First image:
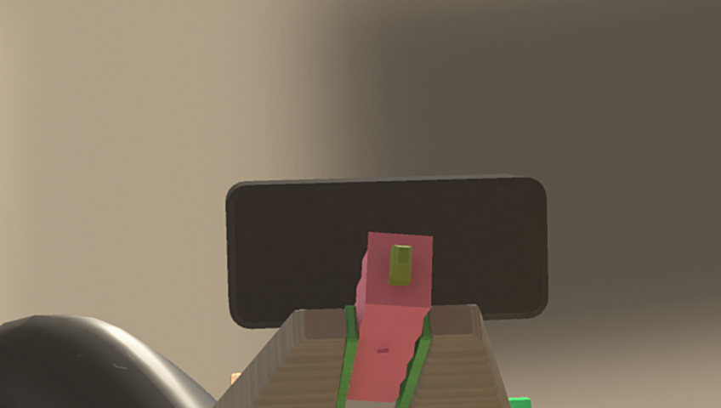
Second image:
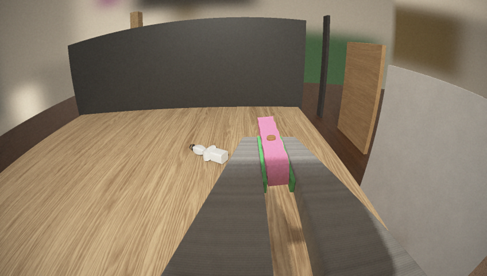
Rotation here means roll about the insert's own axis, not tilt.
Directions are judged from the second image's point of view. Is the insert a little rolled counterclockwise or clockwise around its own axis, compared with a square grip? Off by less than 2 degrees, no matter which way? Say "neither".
Counterclockwise
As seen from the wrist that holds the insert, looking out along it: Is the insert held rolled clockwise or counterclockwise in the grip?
Counterclockwise
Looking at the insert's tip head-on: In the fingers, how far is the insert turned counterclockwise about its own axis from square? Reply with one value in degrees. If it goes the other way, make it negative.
-6
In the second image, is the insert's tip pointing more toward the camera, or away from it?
Away
